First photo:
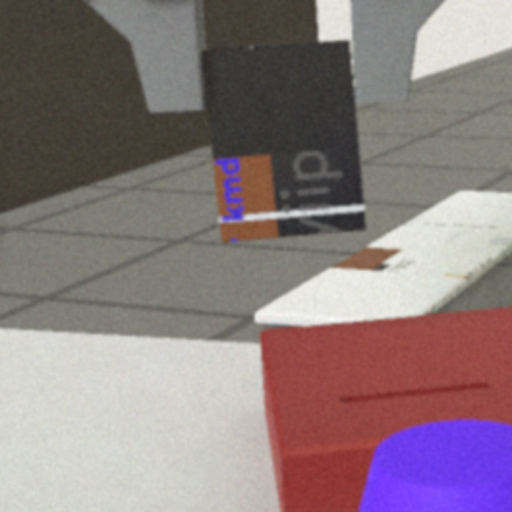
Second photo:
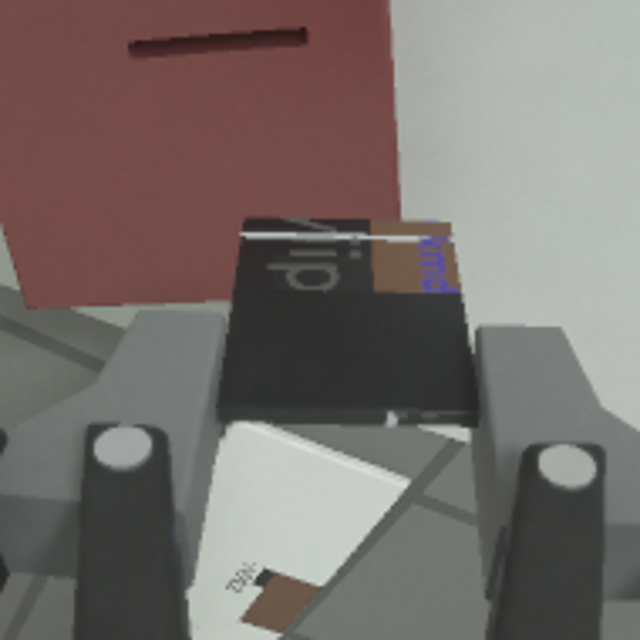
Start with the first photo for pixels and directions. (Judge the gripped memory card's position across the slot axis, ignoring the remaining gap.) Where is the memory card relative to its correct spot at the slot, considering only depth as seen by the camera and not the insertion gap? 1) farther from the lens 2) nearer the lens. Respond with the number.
1
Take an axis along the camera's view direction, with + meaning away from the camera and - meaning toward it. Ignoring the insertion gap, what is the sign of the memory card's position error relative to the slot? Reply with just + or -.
+
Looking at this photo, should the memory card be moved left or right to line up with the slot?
It should be moved right.
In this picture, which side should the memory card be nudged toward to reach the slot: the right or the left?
It should be nudged toward the right.
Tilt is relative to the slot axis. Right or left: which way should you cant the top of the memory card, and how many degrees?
Right, 1.9 degrees
